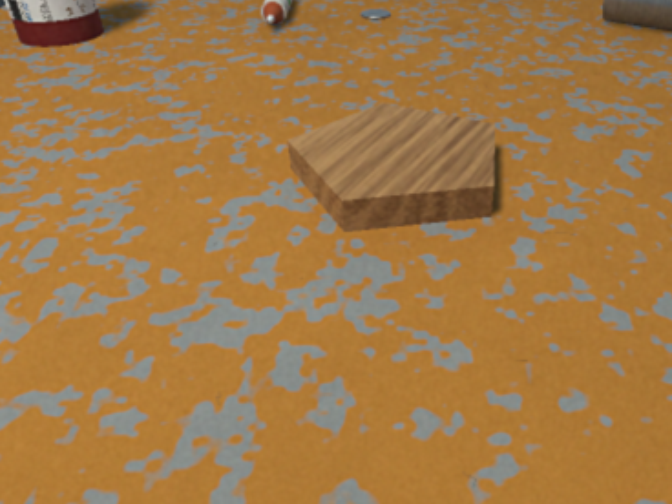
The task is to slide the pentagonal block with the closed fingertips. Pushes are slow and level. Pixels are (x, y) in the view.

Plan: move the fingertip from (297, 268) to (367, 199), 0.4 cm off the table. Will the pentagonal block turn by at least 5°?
No.
